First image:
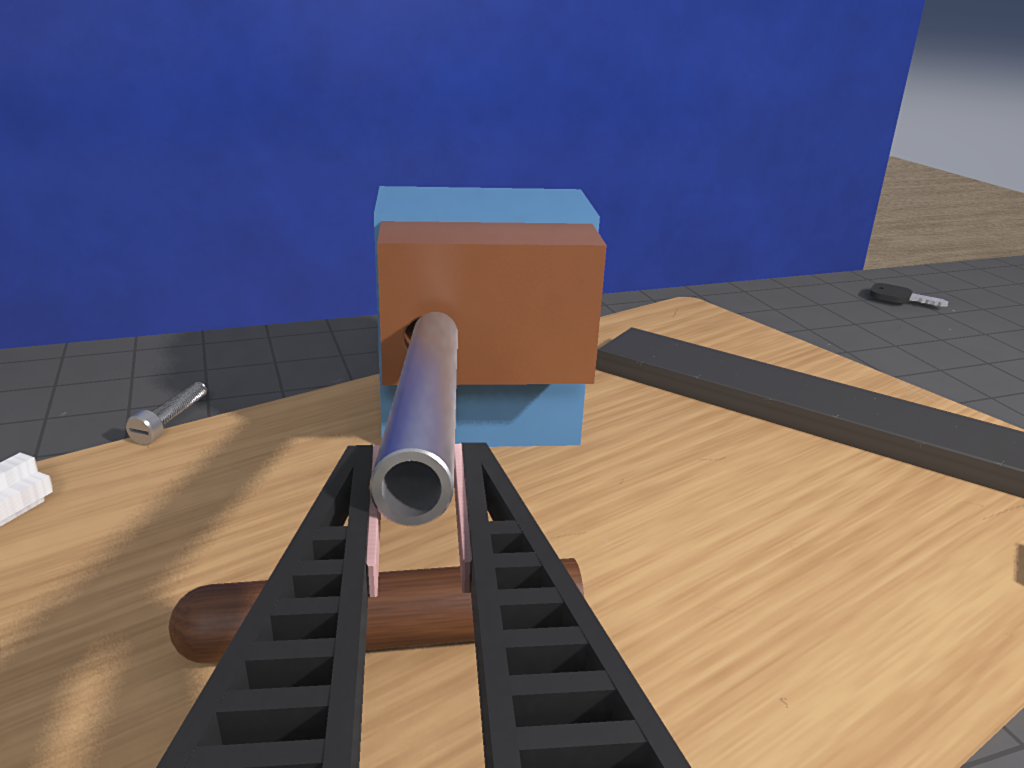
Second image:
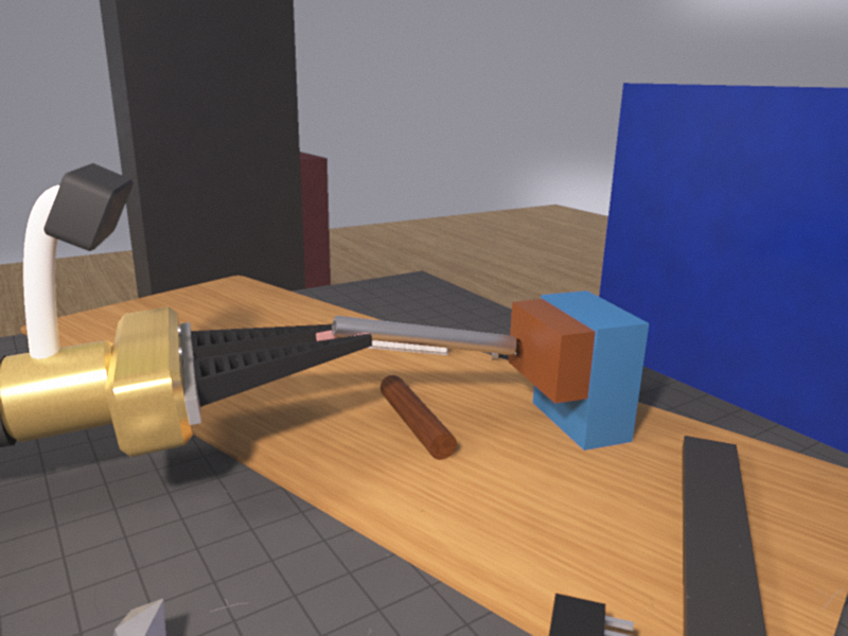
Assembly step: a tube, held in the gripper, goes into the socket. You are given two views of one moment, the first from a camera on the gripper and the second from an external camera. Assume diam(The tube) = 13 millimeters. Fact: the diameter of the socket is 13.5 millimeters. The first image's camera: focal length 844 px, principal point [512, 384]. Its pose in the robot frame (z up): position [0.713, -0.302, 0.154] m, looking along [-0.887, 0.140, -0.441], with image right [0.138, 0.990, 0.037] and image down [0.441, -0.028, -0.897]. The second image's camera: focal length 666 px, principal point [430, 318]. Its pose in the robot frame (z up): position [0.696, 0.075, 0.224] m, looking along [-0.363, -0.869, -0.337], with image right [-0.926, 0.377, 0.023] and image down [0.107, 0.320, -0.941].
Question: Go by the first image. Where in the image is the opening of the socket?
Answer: [426, 338]
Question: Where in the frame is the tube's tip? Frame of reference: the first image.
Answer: [435, 333]
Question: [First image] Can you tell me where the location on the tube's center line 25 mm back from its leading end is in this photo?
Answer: [432, 351]
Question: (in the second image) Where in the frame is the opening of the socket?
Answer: [518, 348]
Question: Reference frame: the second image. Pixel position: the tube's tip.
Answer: [511, 345]
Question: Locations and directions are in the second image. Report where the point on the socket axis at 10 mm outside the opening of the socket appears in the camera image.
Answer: [505, 350]
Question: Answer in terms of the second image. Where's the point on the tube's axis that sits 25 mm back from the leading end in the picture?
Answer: [478, 341]
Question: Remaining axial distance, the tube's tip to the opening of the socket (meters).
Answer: 0.0067 m
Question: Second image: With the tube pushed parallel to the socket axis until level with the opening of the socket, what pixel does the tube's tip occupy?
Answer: [520, 344]
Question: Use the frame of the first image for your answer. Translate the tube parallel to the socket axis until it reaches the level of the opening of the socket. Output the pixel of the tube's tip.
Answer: [435, 324]
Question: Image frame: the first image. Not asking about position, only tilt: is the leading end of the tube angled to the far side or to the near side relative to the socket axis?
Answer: Far side
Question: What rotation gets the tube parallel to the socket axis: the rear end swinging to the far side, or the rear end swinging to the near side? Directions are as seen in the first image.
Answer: Far side
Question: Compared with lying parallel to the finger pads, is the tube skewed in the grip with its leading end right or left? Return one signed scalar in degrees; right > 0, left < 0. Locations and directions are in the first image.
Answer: 3
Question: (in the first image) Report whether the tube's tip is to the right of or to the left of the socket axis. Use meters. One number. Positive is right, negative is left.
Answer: 0.0028
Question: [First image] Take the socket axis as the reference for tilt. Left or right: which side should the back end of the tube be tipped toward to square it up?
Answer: Right
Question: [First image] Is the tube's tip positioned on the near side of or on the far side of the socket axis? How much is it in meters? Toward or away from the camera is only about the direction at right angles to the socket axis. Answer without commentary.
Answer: 0.0044 m to the near side
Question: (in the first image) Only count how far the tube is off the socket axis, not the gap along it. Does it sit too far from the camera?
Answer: No.
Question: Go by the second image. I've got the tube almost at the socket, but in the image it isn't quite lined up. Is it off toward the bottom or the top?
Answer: top
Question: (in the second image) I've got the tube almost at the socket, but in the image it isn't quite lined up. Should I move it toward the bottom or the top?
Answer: bottom
